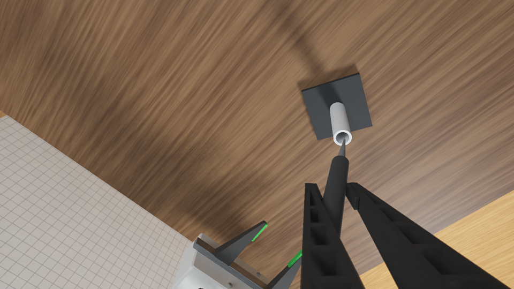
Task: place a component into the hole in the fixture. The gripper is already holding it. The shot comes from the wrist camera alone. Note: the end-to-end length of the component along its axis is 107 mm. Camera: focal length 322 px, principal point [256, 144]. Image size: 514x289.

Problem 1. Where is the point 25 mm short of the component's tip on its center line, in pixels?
[341, 154]

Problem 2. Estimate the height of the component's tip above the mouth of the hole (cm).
1.26

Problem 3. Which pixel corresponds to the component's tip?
[344, 139]

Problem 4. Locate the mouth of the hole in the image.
[342, 137]

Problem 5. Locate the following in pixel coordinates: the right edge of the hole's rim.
[349, 136]

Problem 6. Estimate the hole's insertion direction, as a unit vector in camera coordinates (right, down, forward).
[0.14, -0.48, 0.86]

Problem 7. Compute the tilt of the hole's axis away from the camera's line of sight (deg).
28

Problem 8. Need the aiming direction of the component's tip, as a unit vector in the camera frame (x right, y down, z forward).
[0.30, -0.36, 0.88]

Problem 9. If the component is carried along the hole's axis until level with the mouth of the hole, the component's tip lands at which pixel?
[342, 130]

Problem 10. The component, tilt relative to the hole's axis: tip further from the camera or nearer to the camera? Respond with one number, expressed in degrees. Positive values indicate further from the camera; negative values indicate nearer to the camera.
9

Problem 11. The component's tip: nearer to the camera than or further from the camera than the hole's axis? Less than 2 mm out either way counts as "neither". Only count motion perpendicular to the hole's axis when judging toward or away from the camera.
Nearer

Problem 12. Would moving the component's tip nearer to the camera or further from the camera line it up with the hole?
Further

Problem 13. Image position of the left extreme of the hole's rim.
[335, 139]
